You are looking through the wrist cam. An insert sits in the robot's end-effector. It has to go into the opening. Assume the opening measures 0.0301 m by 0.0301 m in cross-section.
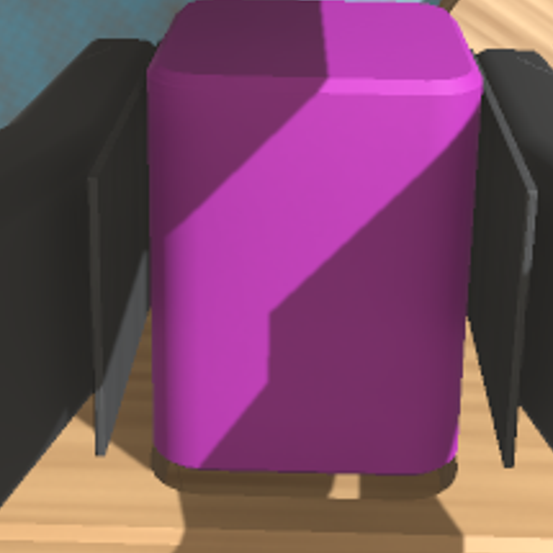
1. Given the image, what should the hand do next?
It's lined up and straight, so push it straight in.
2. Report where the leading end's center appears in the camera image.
(306, 389)
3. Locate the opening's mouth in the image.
(305, 403)
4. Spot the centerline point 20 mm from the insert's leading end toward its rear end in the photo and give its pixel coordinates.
(311, 215)
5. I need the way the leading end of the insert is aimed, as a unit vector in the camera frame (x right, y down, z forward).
[-0.02, 0.96, 0.27]
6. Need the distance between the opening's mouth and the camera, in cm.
12.5 cm
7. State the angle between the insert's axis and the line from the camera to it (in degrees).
57
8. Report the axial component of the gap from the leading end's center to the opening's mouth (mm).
2
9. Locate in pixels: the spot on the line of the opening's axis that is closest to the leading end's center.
(305, 389)
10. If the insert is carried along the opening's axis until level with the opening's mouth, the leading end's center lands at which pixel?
(306, 403)
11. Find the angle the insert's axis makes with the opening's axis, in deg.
0
